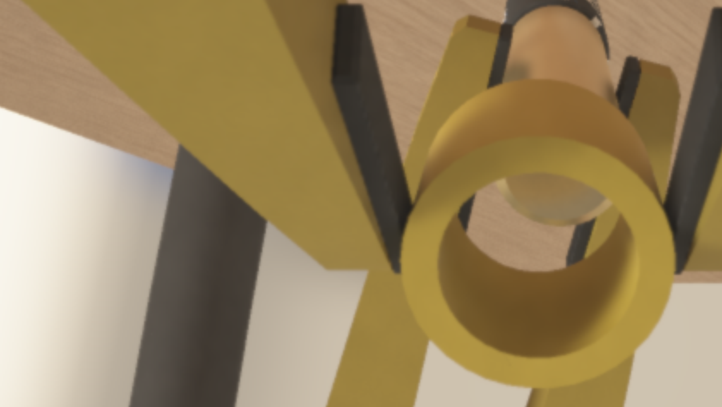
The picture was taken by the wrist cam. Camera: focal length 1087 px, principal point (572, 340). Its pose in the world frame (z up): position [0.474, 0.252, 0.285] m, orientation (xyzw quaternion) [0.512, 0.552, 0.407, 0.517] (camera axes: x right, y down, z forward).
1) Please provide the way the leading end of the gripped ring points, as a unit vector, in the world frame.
[0.81, -0.16, -0.56]
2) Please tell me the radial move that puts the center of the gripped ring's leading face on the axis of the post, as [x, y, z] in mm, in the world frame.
[1.3, 2.9, 1.1]
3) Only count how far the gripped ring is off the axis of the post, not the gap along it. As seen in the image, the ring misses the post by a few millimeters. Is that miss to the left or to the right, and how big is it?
To the left, 3 mm
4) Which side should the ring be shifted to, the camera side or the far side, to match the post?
The far side, 2 mm.
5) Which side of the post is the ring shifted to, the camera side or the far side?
The camera side, 2 mm.
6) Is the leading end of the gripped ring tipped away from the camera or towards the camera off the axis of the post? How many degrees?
0.0°
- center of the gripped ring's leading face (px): (538, 193)
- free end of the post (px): (561, 165)
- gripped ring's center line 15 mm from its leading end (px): (538, 245)
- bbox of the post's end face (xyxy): [503, 108, 618, 219]
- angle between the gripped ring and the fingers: 45.8°
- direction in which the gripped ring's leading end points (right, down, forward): [-0.03, -0.46, 0.89]
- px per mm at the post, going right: 8.1
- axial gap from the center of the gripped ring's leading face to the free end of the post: 16 mm
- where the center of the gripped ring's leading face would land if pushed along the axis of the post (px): (538, 150)
